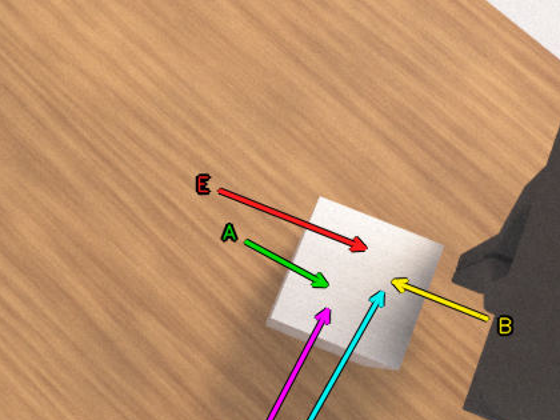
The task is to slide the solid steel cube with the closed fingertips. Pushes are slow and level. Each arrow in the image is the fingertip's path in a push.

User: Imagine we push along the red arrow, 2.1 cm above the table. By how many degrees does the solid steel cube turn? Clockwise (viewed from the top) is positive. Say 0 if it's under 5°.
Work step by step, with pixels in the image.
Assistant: The push goes from (220, 190) to (363, 248).
In the image, it goes mostly right.
The center of mass is at (344, 290).
The push's line passes above the center of mass.
Pushing right, above the center of mass, turns it clockwise.
Answer: 30
